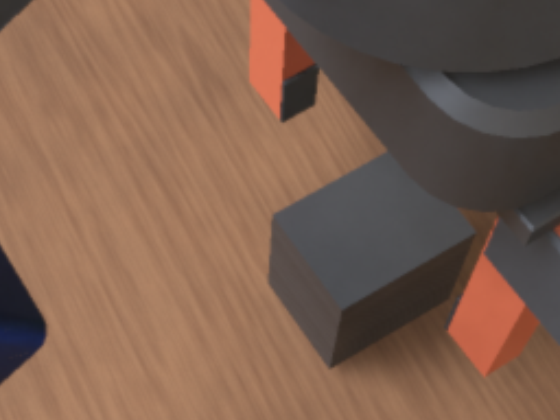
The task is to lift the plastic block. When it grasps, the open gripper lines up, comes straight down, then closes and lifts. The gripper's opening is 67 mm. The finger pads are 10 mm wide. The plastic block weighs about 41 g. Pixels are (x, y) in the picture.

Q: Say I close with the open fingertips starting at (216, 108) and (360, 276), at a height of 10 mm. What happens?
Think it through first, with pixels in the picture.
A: Way in: a finger hits the plastic block at (363, 235).
Answer: A finger hits the plastic block on the way in.
